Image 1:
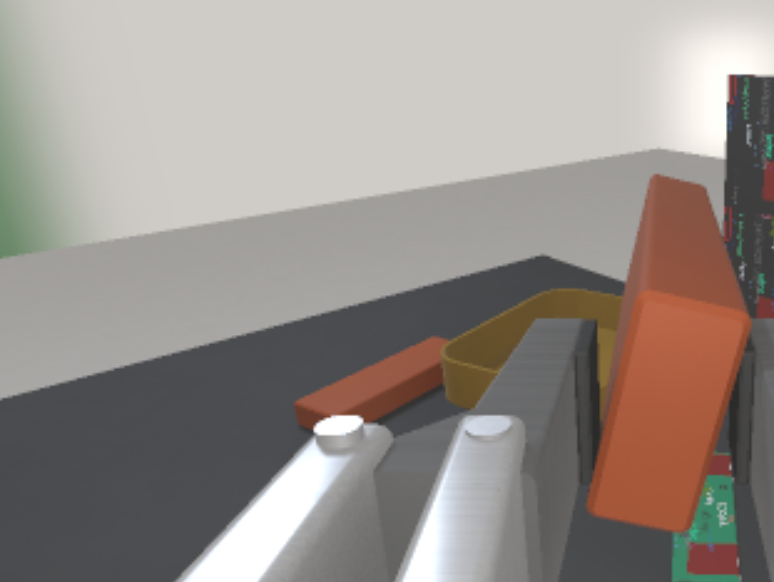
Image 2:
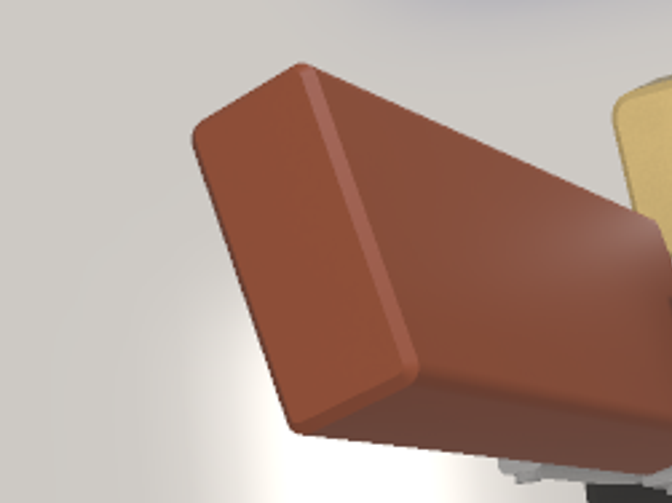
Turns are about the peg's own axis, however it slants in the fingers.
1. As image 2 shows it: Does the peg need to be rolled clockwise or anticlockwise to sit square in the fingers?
Clockwise
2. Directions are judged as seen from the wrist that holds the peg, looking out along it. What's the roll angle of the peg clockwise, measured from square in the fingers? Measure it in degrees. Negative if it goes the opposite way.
14
